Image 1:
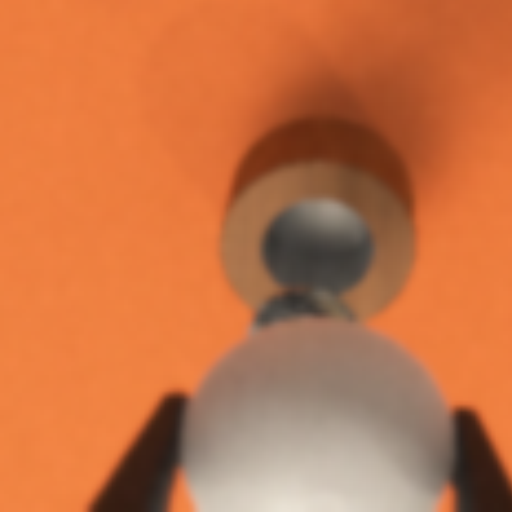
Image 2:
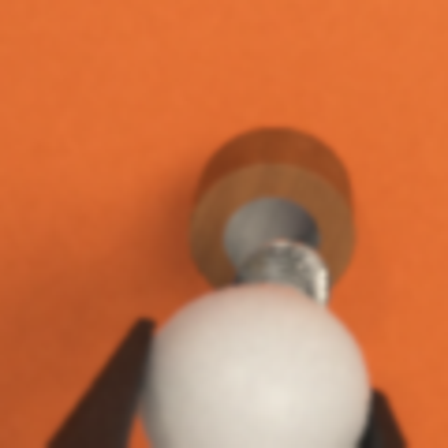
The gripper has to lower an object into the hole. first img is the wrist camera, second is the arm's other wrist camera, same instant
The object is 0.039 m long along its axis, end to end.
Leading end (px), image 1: x=302, y=334
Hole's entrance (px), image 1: x=317, y=250
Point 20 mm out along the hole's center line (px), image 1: x=311, y=327
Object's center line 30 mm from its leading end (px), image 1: x=319, y=463
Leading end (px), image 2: x=284, y=279
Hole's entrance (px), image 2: x=272, y=239
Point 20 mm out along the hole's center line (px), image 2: x=269, y=306
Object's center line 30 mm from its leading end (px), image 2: x=248, y=411
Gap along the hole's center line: 17 mm
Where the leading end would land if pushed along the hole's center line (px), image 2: x=285, y=226
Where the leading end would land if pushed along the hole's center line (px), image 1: x=308, y=269
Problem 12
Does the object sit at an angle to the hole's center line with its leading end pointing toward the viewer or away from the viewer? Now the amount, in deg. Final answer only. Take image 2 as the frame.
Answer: Toward, 3°
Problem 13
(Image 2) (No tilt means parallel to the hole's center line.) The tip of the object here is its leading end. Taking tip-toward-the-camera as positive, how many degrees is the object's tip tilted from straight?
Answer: 3 degrees
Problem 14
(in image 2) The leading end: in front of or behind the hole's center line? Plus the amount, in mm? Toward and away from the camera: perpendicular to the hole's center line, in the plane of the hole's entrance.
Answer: In front, 2 mm
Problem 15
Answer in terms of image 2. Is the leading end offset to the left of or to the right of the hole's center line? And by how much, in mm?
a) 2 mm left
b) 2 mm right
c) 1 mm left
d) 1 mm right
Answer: b
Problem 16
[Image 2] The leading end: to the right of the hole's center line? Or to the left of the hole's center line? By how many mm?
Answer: Right, 2 mm
